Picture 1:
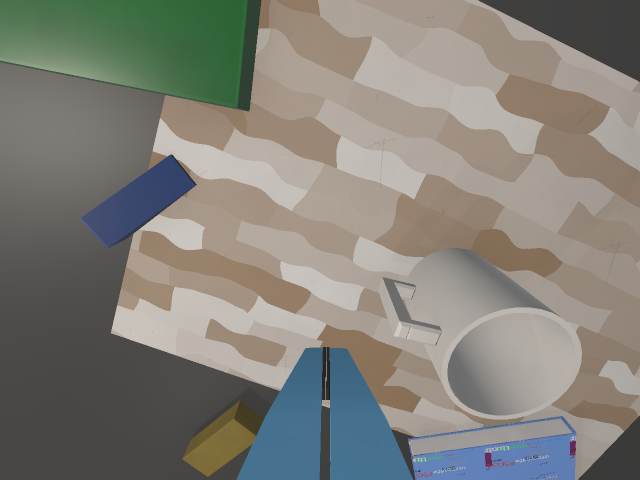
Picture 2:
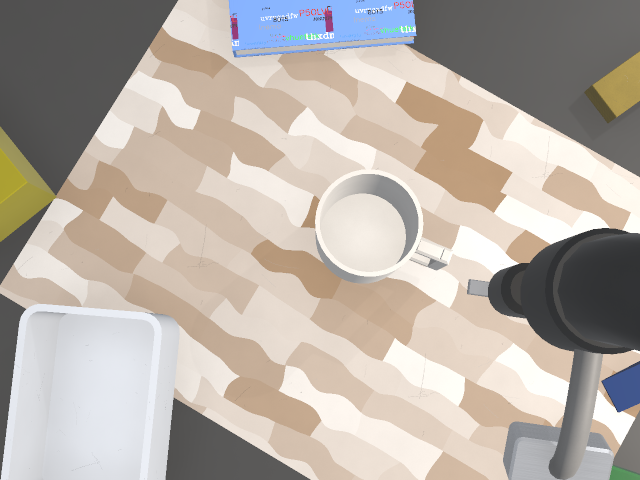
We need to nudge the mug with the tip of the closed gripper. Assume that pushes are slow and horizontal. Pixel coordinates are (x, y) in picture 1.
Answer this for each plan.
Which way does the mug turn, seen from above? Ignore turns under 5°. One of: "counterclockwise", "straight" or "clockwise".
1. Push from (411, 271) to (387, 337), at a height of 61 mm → counterclockwise
